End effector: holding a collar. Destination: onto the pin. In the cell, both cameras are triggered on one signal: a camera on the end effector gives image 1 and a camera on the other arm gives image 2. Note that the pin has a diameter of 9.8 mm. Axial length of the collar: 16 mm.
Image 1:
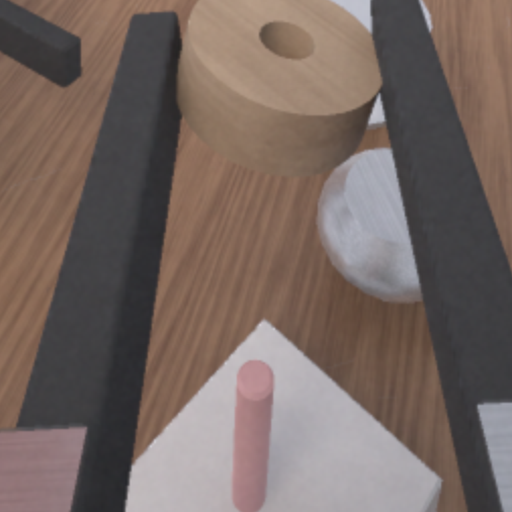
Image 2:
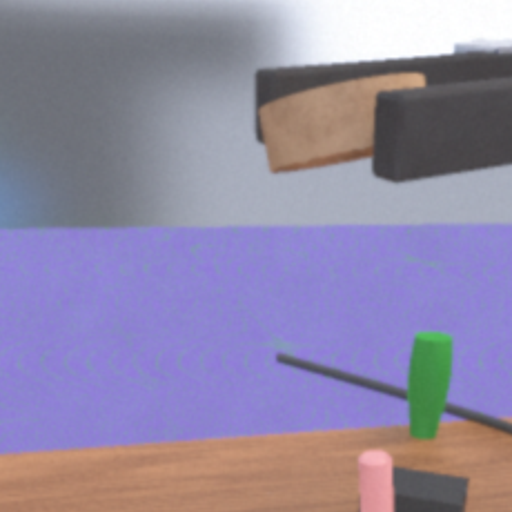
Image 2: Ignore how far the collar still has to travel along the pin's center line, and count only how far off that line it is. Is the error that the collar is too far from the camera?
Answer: No
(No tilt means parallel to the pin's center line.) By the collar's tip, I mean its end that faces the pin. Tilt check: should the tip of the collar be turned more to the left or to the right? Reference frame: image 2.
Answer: left
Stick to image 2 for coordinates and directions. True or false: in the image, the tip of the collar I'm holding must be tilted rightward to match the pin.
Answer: False
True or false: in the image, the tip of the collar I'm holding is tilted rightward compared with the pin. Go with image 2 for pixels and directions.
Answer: True
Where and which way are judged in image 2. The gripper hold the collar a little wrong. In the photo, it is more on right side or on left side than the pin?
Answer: Left side
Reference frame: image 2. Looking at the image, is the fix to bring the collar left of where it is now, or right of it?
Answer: The fix is to bring it right.
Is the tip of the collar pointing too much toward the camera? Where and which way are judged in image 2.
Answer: Yes
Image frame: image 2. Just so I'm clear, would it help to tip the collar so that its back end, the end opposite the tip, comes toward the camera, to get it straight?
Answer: Yes
